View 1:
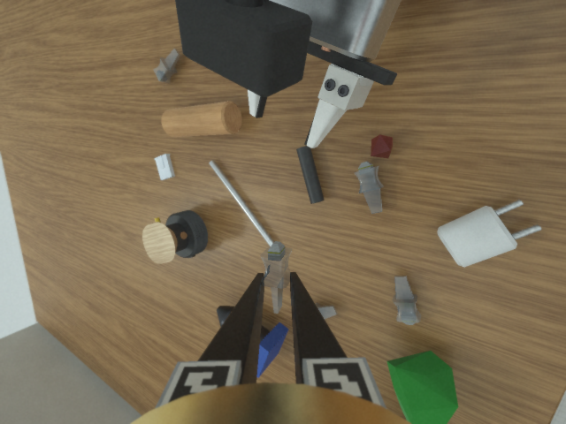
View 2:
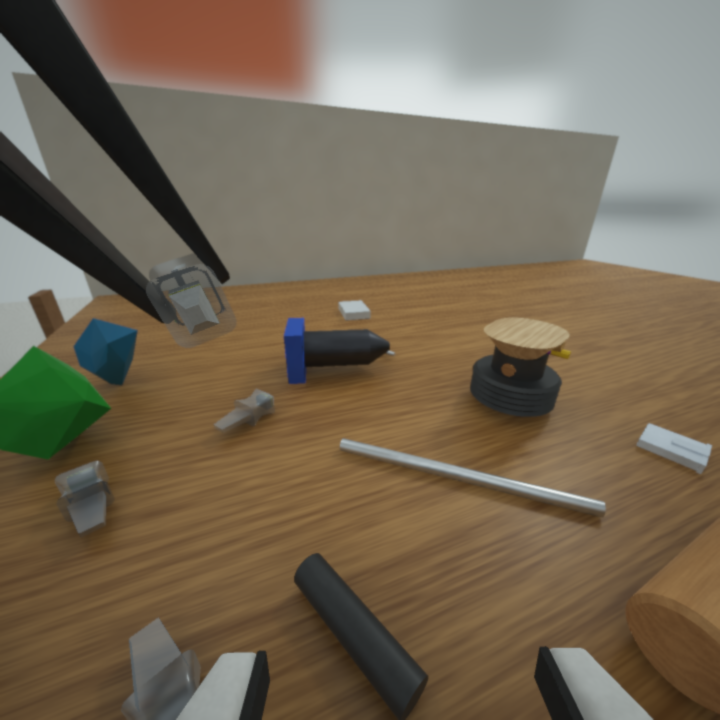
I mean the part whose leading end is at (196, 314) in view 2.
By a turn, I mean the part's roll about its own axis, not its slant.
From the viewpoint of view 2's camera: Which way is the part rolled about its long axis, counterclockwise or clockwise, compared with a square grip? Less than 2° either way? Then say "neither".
clockwise

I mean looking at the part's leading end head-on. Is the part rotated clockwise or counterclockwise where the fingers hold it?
clockwise

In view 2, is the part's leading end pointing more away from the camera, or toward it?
toward
